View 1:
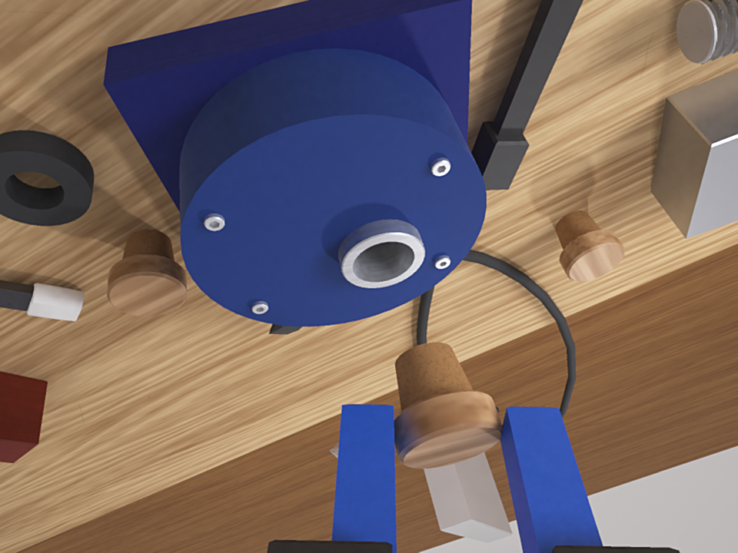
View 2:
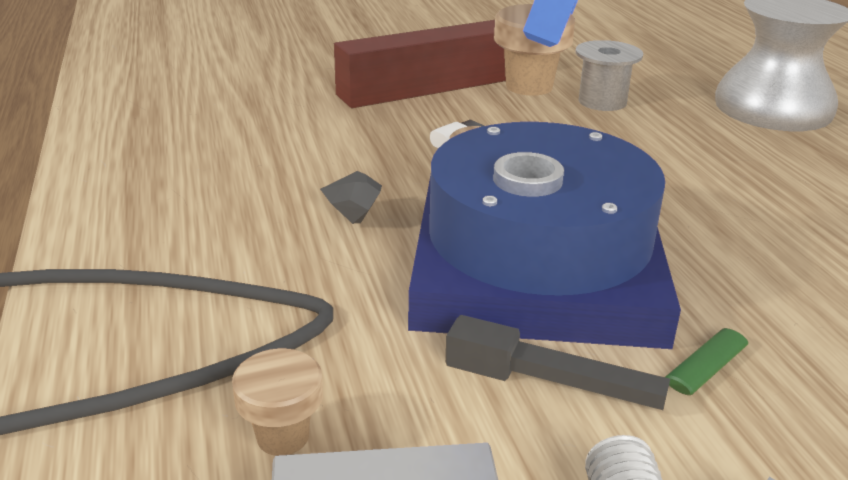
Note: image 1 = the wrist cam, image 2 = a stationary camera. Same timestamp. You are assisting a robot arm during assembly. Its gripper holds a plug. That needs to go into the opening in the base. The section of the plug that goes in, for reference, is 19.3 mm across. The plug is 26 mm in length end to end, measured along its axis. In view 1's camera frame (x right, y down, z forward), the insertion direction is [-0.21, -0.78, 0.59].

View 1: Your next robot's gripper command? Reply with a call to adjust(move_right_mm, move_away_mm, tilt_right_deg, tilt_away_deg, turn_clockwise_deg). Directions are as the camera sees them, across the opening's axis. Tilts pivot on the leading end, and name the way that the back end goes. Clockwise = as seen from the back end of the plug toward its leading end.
adjust(-3.0, -3.0, 0, 0, 0)

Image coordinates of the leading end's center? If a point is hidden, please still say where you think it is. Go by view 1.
(423,358)

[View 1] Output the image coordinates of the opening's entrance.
(383,262)

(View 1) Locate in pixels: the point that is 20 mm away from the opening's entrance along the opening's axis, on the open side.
(399,316)

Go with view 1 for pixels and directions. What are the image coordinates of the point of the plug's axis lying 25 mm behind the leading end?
(451,445)

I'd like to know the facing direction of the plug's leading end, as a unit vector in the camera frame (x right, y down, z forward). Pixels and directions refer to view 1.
[-0.22, -0.78, 0.59]

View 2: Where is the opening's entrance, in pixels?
(529,166)

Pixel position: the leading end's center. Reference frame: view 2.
(529,86)

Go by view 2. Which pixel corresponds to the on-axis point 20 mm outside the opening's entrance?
(533,117)

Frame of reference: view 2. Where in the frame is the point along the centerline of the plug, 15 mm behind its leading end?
(532,45)

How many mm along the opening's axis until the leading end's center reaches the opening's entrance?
33.0 mm

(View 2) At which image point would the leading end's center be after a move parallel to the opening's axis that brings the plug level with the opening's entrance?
(522,170)

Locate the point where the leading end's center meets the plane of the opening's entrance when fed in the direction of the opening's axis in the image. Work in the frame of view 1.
(394,265)
